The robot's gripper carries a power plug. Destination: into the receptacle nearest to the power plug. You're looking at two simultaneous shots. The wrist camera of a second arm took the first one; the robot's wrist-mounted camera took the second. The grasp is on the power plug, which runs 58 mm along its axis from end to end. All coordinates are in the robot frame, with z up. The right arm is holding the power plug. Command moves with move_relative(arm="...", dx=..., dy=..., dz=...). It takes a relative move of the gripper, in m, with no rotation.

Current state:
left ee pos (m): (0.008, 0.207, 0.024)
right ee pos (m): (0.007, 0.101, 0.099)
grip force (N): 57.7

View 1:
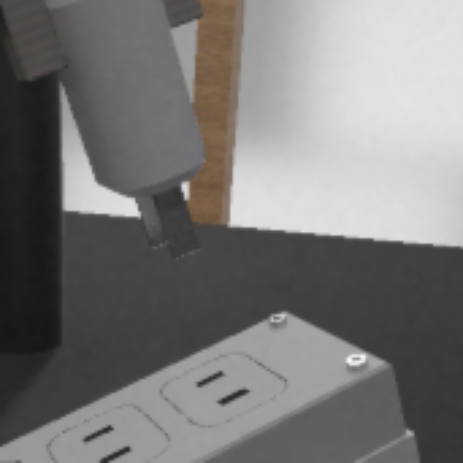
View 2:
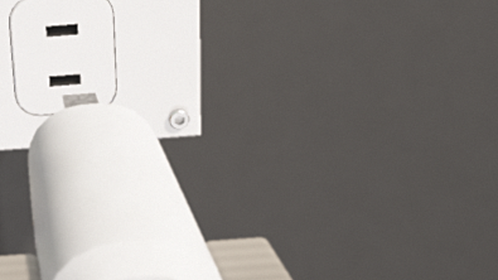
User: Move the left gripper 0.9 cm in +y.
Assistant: move_relative(arm="left", dx=0.000, dy=0.009, dz=0.000)
